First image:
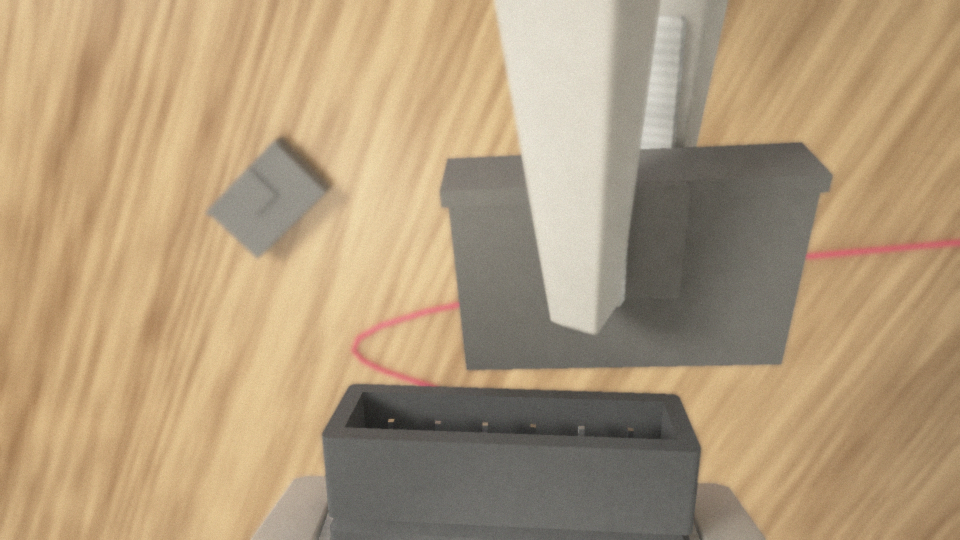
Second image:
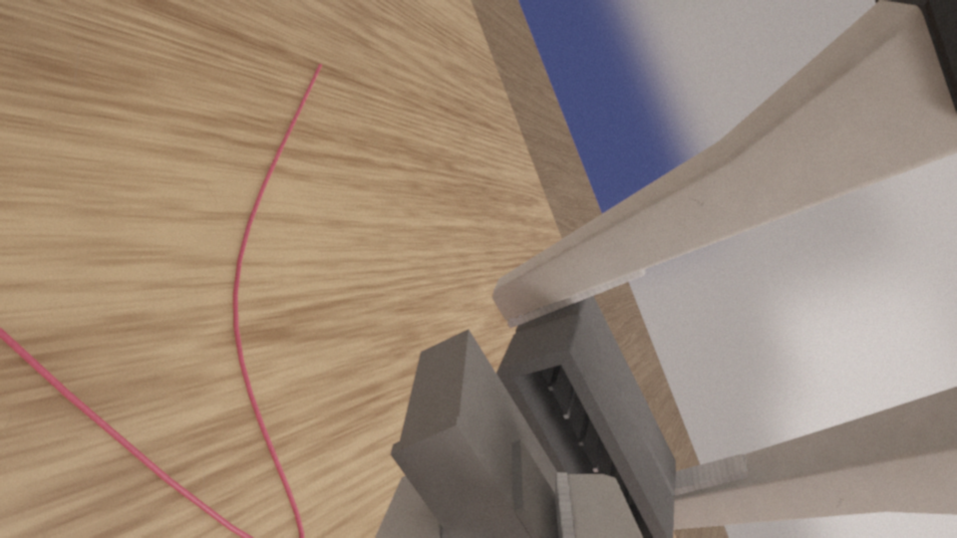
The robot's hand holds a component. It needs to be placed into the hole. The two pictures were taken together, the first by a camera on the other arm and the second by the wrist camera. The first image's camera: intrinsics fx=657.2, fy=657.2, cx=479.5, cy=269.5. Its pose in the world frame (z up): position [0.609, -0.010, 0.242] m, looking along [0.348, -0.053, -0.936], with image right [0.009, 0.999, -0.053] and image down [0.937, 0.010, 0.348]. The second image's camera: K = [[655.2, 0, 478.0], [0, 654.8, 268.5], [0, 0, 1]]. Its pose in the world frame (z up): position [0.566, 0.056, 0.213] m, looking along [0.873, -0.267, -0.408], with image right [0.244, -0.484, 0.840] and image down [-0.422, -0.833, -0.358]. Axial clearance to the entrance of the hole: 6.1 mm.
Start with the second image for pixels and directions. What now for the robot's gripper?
Tilt the component's back end 13° to the left and 7° further from the camera, pivoting on its leading end. Shift the component 14.4 mm to the right and 6.2 mm further from the camera. Then guide it straight in.
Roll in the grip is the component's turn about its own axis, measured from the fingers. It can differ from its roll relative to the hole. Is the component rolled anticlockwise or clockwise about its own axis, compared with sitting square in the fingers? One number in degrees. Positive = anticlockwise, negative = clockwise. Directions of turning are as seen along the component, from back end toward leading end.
28
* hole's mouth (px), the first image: (509, 414)
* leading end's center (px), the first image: (616, 347)
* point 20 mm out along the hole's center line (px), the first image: (510, 260)
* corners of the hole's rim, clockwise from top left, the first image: (362, 391), (663, 401), (677, 439), (344, 427)
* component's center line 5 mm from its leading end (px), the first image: (618, 317)
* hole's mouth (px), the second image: (587, 463)
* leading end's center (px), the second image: (504, 433)
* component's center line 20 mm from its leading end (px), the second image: (504, 524)
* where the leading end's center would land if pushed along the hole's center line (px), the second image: (513, 410)
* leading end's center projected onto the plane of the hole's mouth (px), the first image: (614, 389)
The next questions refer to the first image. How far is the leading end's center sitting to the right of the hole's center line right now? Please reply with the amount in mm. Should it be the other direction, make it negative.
13.3
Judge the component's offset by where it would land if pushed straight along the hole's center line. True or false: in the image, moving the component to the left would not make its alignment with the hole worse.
True
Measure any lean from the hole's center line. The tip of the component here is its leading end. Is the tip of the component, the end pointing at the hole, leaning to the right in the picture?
Yes
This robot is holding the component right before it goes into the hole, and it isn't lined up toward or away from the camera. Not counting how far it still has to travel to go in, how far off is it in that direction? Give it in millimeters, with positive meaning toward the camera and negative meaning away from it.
-8.3 mm
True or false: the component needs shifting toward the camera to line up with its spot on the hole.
True
